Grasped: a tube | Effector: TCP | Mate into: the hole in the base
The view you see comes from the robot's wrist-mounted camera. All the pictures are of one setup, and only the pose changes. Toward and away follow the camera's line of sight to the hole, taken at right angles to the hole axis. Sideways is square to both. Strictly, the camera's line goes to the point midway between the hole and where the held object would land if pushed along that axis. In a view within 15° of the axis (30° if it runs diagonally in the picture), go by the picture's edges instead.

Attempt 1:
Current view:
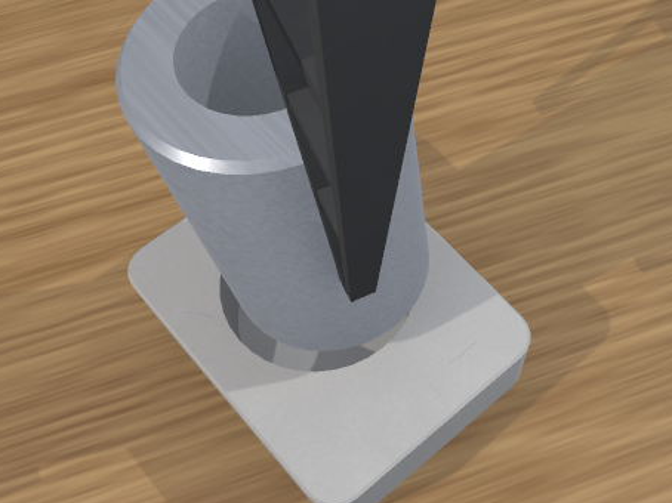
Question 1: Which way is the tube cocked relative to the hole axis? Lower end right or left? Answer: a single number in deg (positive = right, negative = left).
+3
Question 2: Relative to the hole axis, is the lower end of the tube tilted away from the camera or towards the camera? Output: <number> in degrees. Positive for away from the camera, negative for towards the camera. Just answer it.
-3
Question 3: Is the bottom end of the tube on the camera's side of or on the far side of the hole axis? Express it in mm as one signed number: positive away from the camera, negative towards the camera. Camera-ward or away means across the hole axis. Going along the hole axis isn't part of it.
-1.1
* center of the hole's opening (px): (318, 279)
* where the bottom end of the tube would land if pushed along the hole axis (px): (335, 279)

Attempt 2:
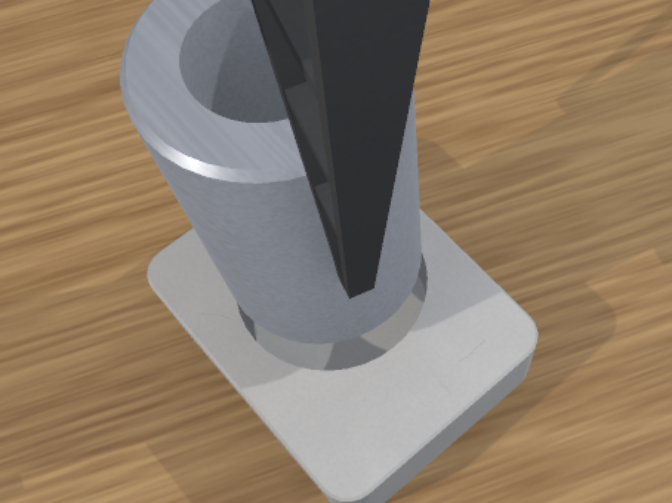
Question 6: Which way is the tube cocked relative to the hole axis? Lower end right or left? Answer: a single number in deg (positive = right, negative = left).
0
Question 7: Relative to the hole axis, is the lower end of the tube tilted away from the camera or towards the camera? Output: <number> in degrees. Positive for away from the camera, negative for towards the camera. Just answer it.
0
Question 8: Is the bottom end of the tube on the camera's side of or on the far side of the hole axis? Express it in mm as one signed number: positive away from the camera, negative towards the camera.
0.0
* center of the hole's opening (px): (331, 280)
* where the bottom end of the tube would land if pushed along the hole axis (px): (331, 280)

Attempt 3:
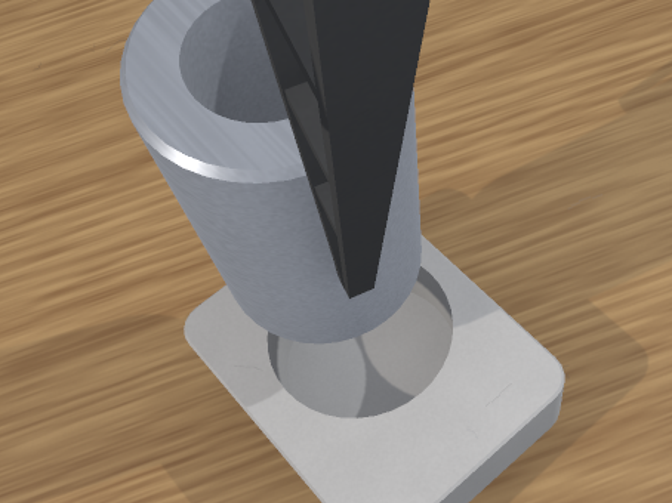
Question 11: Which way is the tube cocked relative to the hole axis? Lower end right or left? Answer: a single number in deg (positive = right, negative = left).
-3
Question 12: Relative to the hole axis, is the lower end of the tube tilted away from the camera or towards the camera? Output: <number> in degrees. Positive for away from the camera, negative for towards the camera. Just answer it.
+5
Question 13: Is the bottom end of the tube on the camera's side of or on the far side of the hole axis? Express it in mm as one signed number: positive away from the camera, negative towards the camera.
+8.4
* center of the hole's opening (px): (359, 329)
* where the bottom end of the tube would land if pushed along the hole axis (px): (343, 301)

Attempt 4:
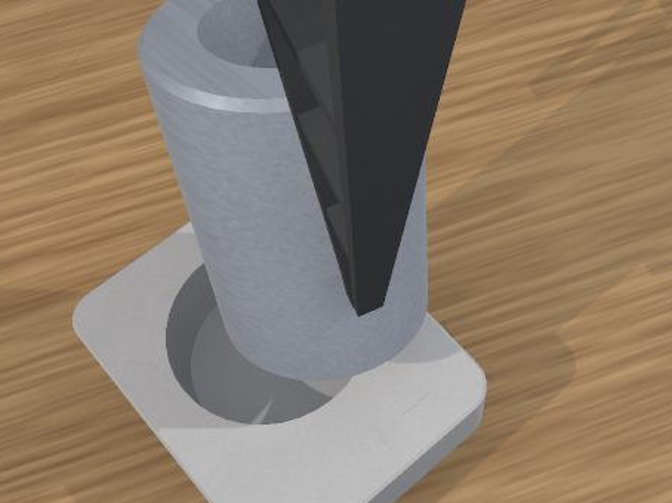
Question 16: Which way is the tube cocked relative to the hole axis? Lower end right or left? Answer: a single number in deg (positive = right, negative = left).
-7
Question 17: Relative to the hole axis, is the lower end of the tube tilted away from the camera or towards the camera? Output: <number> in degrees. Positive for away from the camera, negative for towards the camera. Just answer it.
-17
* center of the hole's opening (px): (268, 326)
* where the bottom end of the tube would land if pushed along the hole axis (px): (331, 316)
